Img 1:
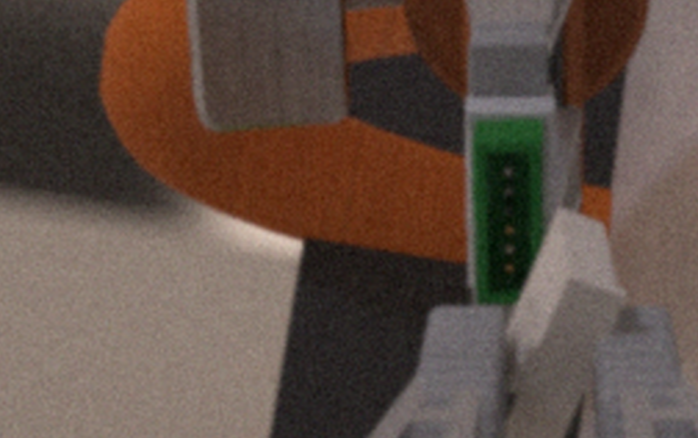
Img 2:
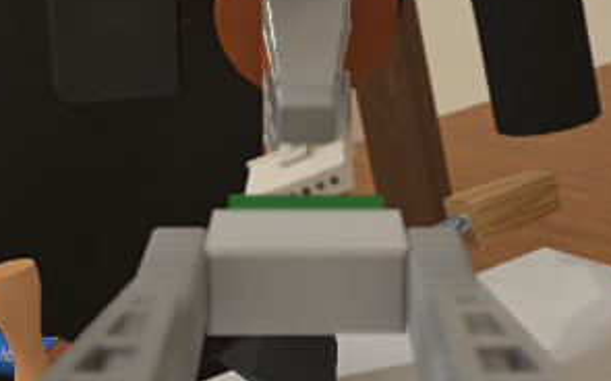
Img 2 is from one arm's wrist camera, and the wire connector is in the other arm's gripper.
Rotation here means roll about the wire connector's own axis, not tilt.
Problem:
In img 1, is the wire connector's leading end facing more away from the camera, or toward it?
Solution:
away
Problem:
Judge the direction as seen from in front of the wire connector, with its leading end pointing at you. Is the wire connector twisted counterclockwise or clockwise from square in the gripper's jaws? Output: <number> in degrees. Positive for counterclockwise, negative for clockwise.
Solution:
22
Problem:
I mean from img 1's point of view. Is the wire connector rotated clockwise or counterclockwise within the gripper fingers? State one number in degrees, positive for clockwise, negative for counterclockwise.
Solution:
22
